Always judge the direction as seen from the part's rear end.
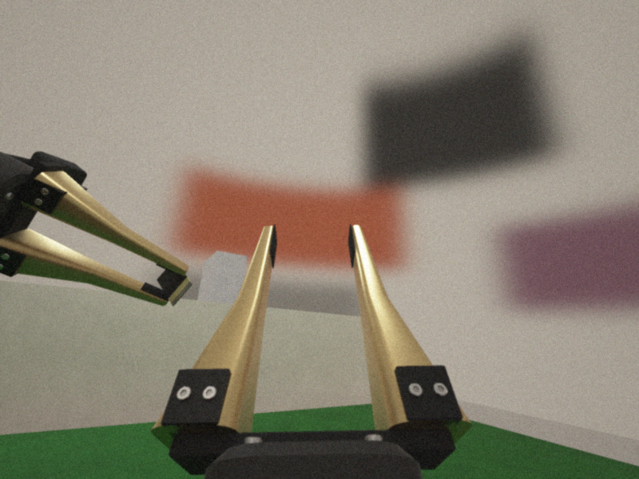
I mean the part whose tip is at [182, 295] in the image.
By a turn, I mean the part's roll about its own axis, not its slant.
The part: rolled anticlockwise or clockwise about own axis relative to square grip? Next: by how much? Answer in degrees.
Anticlockwise, 10°
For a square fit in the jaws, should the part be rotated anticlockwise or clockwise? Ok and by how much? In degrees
Clockwise, 10°
